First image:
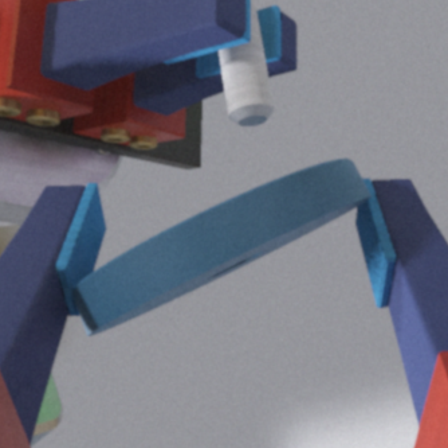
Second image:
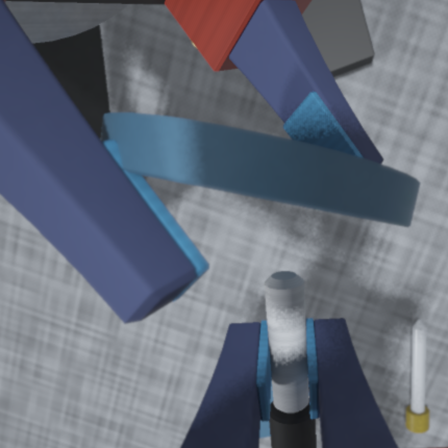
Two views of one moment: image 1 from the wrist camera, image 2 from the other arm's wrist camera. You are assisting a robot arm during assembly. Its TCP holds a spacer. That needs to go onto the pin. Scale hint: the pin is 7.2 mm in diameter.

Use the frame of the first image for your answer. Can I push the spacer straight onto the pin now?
Not yet. Tilt the spacer's tail end 17° to the left and 5° nearer to the camera, pivoting on its leading end. Shift the spacer 7.3 mm to the right and 2.3 mm nearer to the camera. Then slide it straight on.
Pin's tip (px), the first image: (252, 121)
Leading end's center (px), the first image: (219, 227)
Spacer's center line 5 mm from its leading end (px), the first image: (233, 258)
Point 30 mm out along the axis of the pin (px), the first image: (285, 324)
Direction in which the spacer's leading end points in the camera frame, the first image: [-0.43, -0.87, 0.22]
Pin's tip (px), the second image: (283, 275)
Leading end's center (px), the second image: (262, 198)
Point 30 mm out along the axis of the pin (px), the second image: (272, 89)
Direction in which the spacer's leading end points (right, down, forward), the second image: [-0.19, 0.97, 0.18]
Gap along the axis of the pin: 15.0 mm
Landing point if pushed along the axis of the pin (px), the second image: (269, 291)
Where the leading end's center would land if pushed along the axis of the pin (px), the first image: (206, 133)
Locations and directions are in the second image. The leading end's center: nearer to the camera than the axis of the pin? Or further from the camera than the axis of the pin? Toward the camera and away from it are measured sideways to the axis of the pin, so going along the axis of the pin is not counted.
Nearer
